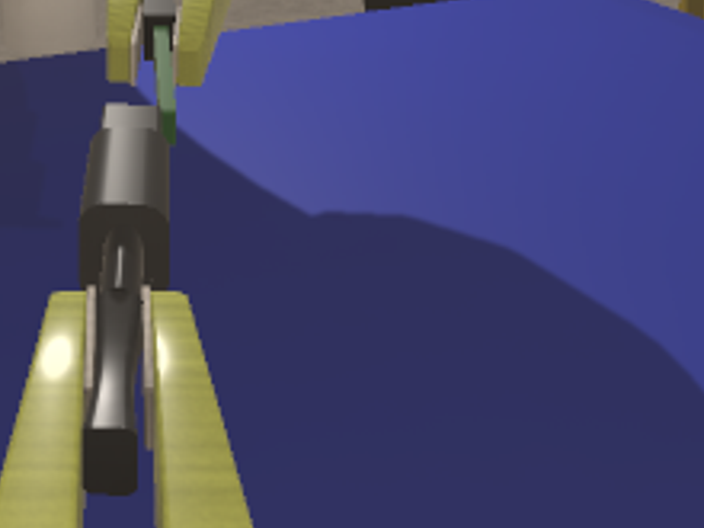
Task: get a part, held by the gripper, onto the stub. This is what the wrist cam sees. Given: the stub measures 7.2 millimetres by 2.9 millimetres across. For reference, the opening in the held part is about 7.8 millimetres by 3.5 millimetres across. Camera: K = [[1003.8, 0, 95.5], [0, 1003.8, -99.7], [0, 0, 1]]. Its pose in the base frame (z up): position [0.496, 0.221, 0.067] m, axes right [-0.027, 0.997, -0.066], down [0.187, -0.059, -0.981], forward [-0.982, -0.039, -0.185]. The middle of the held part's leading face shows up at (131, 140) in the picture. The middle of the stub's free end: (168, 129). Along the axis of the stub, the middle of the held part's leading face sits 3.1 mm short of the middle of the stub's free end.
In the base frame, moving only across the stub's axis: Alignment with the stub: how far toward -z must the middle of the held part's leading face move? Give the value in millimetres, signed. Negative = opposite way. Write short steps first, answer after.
Move to the right ≈ 6.5 mm, along [0.00, 1.00, 0.00]
Move away from the viewer ≈ 0.1 mm, along [-0.18, 0.00, -0.98]
z: 6.5 × 0.0 + 0.1 × -0.98 = -0.1 mm
So: 0.1

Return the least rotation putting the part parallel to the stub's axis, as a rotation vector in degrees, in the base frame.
[1, 5, 3]

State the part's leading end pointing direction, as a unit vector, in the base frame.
[-0.99, 0.05, 0.10]

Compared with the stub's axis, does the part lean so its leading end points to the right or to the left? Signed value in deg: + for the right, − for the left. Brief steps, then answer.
Leading end at (131, 140)
50 mm back along its center line: (117, 339)
If it were straight, that would be at (138, 365)
The difference has a component of 18.5 px to the left
At about 7.68 px/mm, that's 18.5 / 7.68 = 2.4 mm
Its tail end leans asin(2.4 / 50) = 3° that way, so its leading end points to the right
So: 3

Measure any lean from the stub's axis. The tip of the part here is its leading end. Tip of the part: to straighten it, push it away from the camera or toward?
Toward

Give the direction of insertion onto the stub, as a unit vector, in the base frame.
[-0.98, 0.00, 0.18]

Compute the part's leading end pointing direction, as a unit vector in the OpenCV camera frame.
[0.07, -0.28, 0.96]

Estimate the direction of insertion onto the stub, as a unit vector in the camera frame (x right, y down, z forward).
[0.02, -0.36, 0.93]

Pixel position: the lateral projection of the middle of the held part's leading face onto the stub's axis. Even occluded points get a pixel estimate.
(168, 139)

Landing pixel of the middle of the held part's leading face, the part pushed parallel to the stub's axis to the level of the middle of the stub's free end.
(131, 131)

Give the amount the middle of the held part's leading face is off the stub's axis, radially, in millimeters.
6.5
